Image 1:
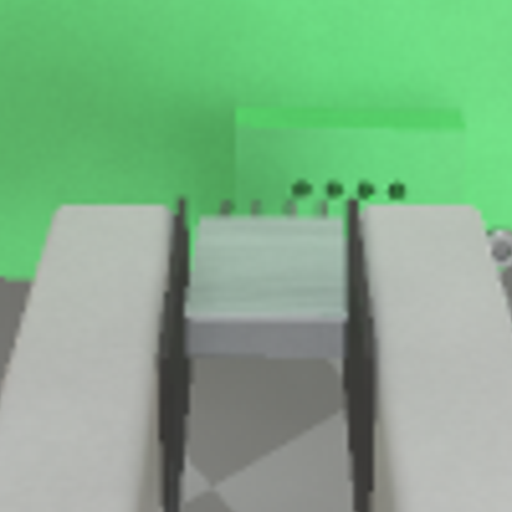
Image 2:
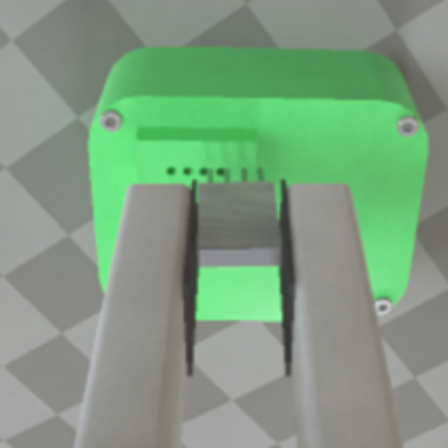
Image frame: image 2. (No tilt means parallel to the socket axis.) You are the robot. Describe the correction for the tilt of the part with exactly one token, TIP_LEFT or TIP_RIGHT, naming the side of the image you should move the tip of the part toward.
TIP_RIGHT
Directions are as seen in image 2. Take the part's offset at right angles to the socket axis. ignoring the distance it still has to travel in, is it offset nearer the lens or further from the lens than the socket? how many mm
nearer the lens, 1.6 mm
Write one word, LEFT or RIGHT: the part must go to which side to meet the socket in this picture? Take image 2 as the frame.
LEFT
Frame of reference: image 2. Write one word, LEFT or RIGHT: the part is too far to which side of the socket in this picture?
RIGHT
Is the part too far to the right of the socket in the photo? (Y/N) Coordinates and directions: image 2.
Y
